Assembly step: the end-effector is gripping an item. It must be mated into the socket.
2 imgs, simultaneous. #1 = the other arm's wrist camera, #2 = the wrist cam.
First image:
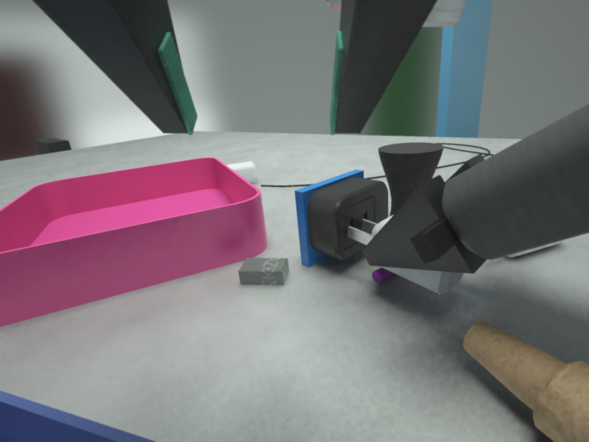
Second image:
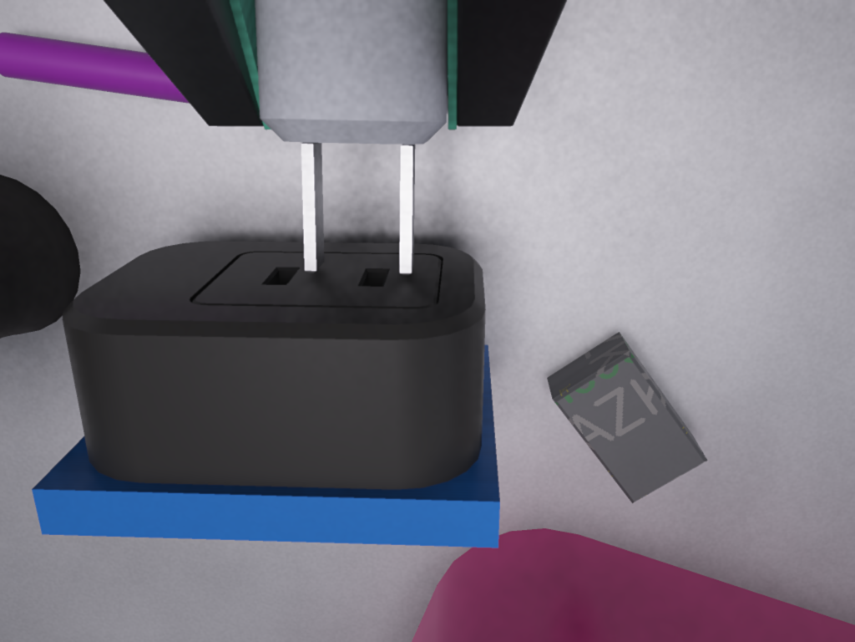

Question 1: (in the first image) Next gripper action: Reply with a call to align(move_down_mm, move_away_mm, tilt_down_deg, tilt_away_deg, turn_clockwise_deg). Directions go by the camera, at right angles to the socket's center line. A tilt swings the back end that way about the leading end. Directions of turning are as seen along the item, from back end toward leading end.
align(-3.5, 3.0, -5, -2, 1)
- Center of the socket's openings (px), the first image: [359, 222]
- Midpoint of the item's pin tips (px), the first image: [355, 227]
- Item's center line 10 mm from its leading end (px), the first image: [369, 233]
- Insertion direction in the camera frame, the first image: [-0.67, -0.21, 0.71]
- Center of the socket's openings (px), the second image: [327, 276]
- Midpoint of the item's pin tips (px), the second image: [360, 269]
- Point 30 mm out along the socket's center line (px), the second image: [315, 39]
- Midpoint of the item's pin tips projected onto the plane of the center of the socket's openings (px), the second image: [361, 273]
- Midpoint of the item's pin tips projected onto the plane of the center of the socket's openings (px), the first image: [354, 227]
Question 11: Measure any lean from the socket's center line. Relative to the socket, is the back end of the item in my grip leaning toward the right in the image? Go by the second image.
Yes
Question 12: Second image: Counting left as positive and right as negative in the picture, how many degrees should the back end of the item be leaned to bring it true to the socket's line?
2°
